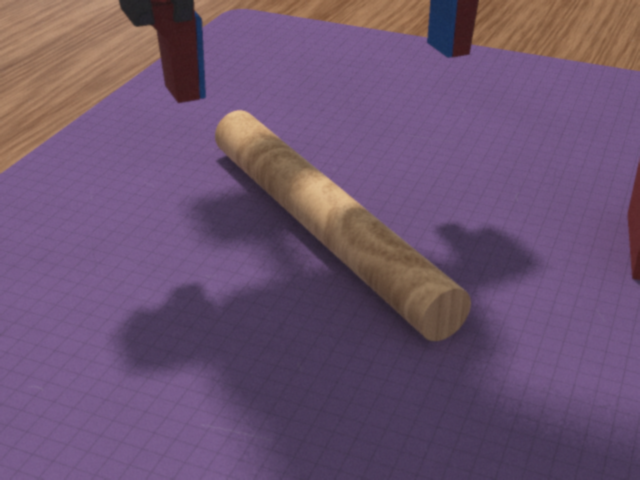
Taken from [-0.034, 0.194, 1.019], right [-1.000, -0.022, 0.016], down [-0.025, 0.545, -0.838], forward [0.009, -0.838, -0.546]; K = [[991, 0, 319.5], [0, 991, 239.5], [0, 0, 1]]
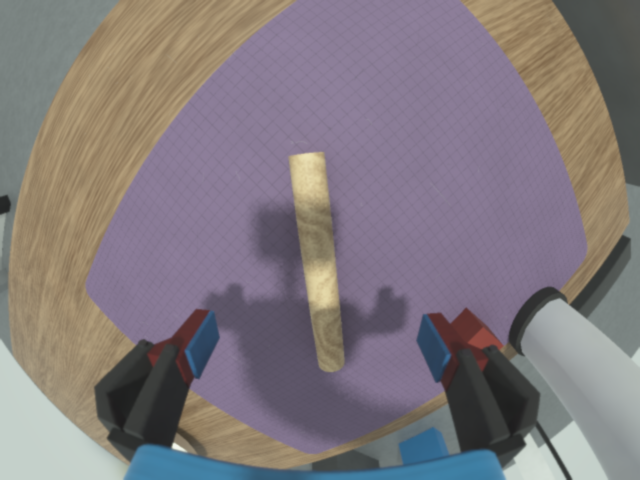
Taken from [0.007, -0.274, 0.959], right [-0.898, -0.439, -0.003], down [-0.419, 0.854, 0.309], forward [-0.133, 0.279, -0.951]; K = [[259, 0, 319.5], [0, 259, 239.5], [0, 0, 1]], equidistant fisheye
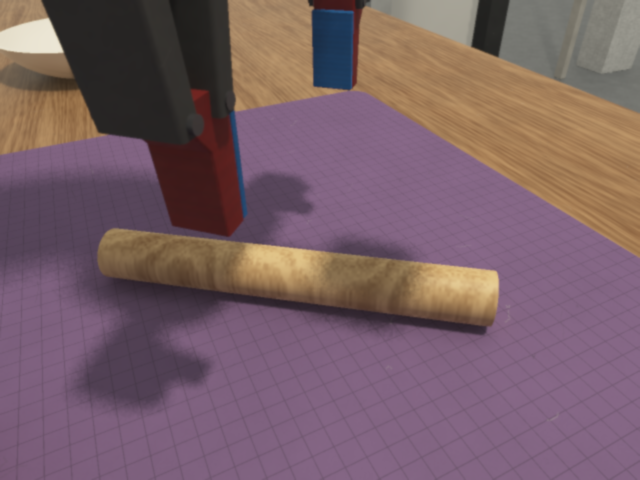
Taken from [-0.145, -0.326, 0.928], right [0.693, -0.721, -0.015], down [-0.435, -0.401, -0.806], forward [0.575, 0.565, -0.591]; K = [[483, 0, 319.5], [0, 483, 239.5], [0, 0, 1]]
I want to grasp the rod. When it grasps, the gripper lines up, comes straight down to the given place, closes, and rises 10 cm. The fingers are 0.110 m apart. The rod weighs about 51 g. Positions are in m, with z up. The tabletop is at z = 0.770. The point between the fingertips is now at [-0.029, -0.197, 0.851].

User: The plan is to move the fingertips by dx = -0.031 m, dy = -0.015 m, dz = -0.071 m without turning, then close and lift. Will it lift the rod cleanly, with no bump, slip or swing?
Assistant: Yes

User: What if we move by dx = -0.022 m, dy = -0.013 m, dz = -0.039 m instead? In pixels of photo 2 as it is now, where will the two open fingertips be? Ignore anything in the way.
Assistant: [273, 289] and [435, 289]

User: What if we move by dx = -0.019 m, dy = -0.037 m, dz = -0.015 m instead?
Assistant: [278, 273] and [468, 273]
